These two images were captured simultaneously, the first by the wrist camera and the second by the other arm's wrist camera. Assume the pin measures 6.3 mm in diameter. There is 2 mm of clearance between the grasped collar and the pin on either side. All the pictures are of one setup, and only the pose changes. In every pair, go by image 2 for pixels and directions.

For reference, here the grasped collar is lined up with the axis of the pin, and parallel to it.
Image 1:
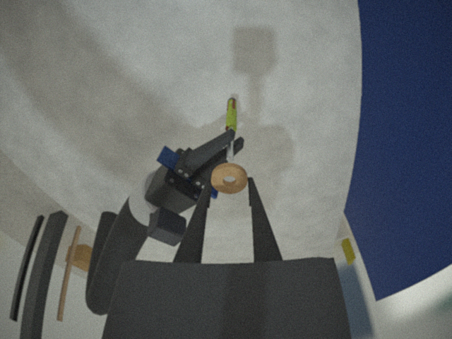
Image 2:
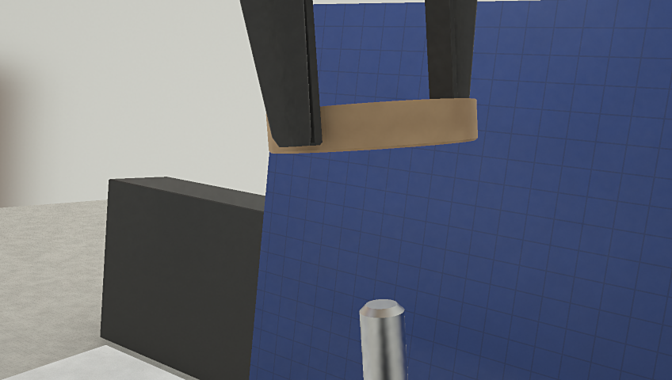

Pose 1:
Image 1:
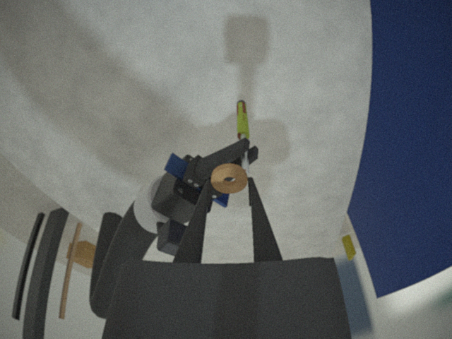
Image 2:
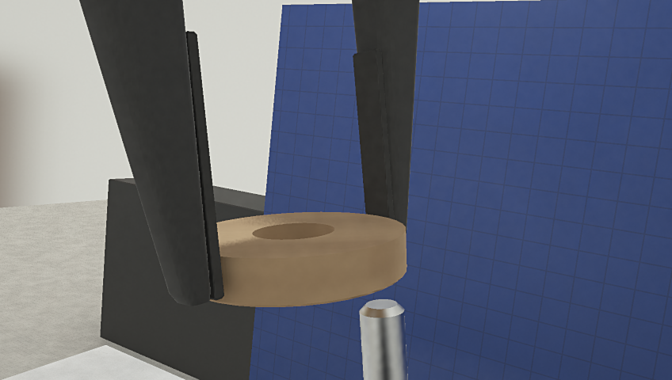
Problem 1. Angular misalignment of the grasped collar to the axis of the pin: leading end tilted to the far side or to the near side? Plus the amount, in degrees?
far side, 1°
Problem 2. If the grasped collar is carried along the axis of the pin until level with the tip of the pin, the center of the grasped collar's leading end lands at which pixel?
[299, 326]

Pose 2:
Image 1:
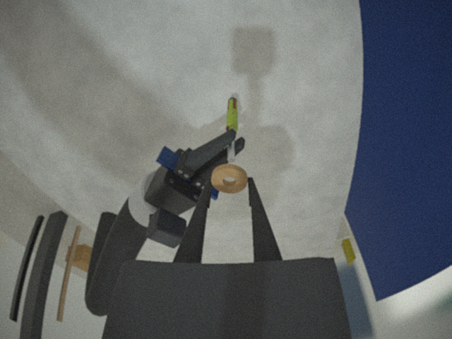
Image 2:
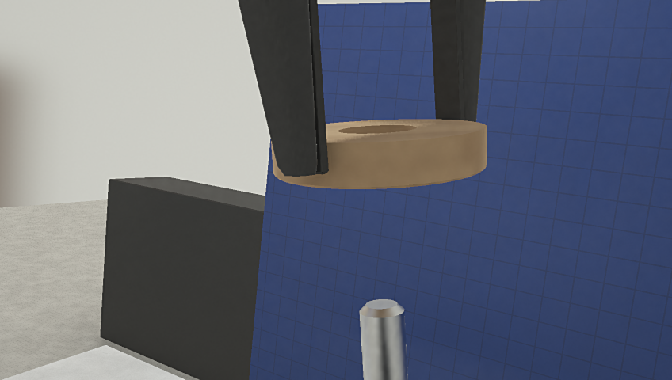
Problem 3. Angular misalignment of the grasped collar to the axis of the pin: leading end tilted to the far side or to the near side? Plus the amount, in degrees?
far side, 6°
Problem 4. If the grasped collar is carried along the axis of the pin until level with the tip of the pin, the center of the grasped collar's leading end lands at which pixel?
[386, 307]

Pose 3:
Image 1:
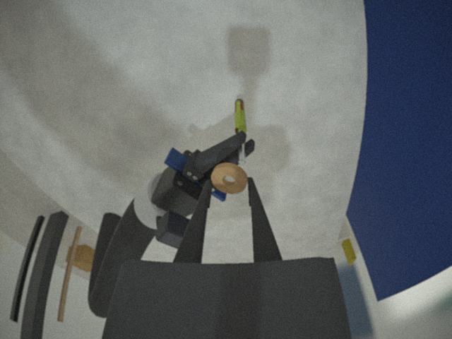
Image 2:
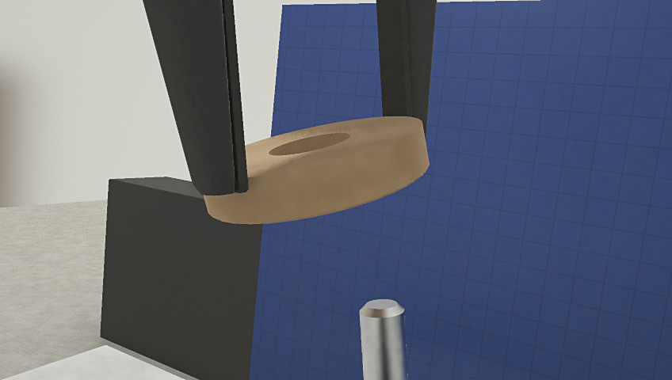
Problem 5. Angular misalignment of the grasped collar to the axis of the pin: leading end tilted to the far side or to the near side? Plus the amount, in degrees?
far side, 9°
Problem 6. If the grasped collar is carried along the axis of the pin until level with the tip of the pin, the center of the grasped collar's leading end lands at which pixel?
[328, 322]
